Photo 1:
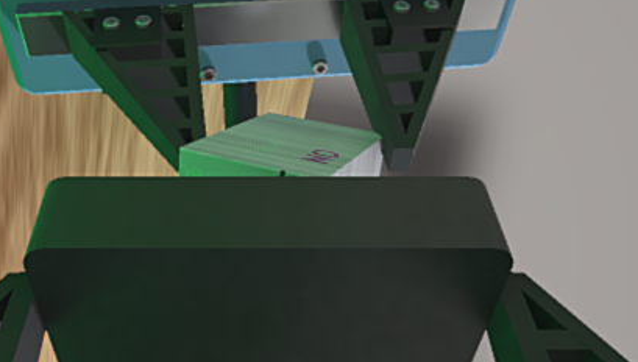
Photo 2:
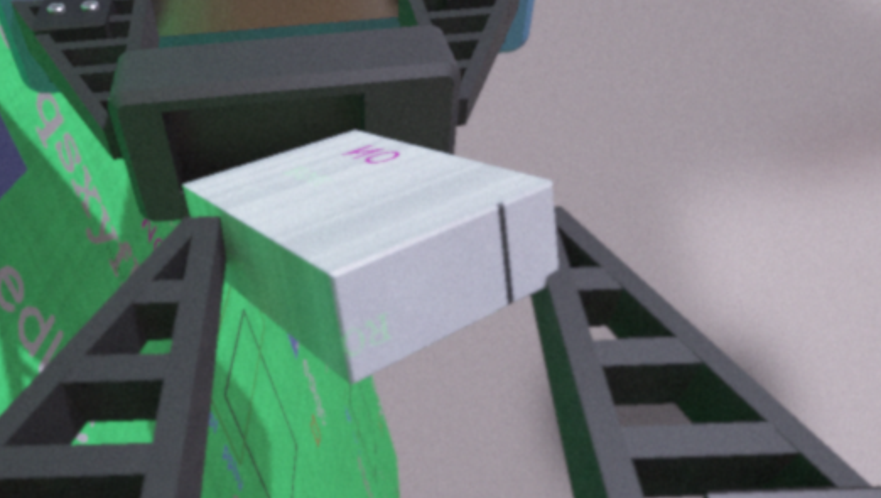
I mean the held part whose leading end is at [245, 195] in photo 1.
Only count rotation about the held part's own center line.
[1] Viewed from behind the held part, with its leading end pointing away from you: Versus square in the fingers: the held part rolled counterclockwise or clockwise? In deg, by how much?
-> Counterclockwise, 8.9°
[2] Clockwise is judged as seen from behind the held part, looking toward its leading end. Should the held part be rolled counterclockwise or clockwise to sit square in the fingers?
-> Clockwise
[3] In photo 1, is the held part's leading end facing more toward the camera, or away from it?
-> Toward
